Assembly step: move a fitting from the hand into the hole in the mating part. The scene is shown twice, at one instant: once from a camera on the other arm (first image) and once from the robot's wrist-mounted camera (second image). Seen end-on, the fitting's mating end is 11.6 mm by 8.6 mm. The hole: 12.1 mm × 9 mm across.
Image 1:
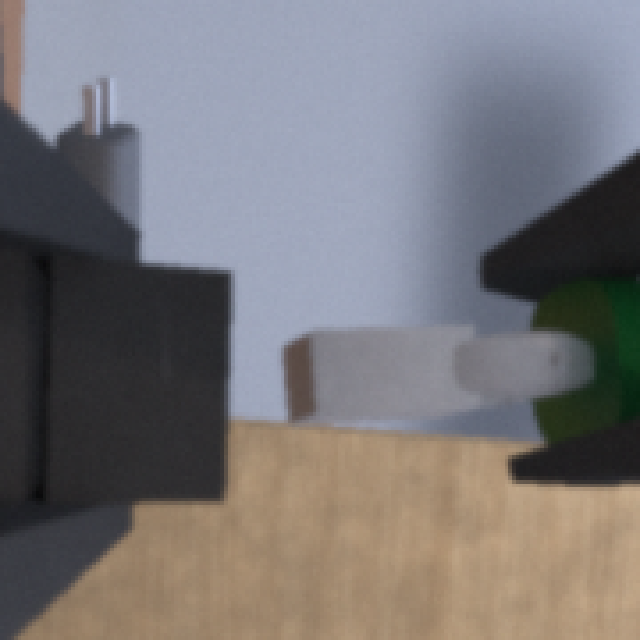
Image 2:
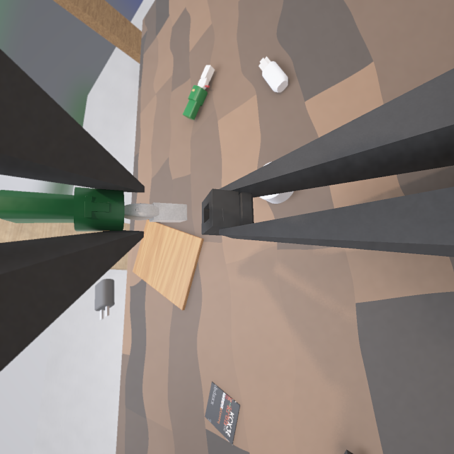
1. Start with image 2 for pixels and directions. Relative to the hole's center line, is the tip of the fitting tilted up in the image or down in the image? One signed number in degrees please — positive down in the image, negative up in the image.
-2
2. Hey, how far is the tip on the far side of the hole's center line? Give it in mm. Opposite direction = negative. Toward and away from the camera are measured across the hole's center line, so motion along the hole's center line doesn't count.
1.5
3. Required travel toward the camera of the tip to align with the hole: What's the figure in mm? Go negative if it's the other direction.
1.5
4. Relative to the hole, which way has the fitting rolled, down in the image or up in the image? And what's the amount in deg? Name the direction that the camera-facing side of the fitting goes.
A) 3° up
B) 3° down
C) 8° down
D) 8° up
C
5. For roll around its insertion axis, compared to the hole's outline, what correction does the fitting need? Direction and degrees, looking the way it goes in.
Counterclockwise 8°
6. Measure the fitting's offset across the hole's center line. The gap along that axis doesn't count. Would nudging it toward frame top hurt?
No
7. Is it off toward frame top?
No
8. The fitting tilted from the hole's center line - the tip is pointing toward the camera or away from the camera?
away
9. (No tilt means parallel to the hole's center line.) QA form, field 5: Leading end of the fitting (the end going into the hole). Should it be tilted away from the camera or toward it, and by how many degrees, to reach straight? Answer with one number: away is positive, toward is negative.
-10°
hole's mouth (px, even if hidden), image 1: (184, 383)
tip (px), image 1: (298, 379)
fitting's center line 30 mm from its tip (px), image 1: (563, 368)
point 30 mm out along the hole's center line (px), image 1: (457, 394)
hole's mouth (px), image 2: (206, 213)
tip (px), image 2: (183, 213)
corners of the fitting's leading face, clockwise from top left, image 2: (180, 207), (186, 204), (187, 220), (180, 222)
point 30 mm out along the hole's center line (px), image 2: (150, 208)
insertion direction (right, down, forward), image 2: [0.94, 0.06, 0.33]
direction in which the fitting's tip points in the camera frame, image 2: [0.87, 0.01, 0.48]
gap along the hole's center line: 12.3 mm
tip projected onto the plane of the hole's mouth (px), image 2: (205, 215)
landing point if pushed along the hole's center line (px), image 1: (178, 374)
